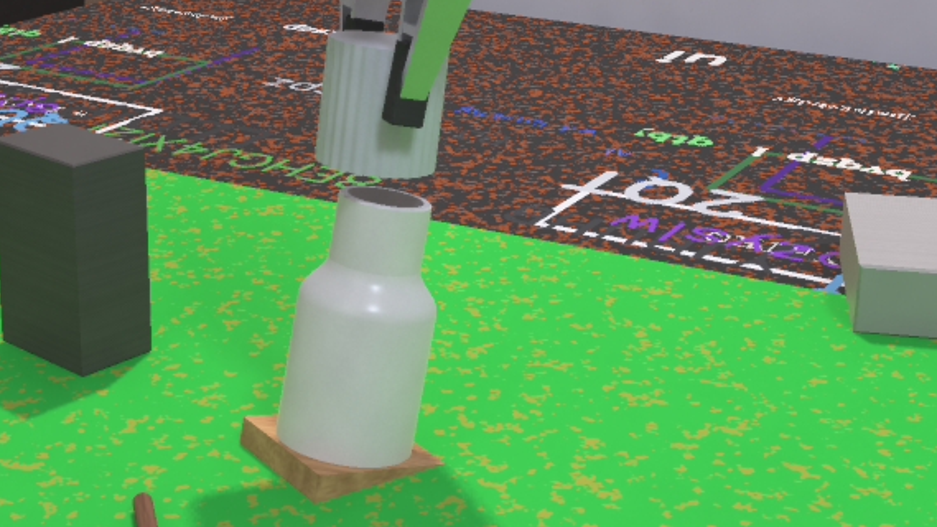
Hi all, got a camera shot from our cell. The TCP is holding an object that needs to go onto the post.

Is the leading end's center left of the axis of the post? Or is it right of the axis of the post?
Left

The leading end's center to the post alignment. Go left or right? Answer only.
Right

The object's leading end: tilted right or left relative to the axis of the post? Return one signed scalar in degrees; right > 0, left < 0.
3

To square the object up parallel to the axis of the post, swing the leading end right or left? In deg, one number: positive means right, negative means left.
-3

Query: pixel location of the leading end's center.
(374, 163)

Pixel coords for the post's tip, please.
(385, 197)

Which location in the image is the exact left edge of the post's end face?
(341, 189)

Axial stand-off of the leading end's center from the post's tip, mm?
8.2 mm

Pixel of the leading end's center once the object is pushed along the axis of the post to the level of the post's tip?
(369, 195)
